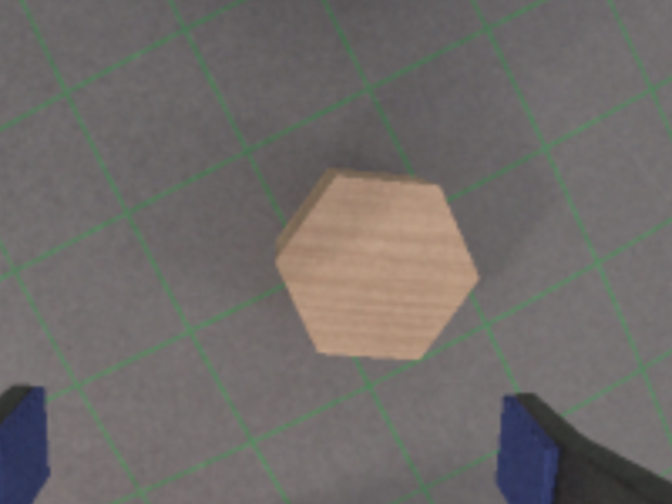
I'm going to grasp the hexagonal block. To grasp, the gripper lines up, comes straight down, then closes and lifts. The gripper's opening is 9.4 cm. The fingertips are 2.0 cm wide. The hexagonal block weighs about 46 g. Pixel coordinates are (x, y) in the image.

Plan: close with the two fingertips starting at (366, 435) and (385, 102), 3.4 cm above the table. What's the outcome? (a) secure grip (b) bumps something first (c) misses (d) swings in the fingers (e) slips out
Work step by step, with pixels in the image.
Way in: clear.
The fingers overlap it by 0.4 cm from their tips.
Width at the pads: 4.8 cm
Once gripped, the pads press on it head-on.
Weight: about 46 g
Center of mass: (371, 258), 0.0 cm horizontally from the middle of where it's gripped
The pads can hold that.
Answer: a
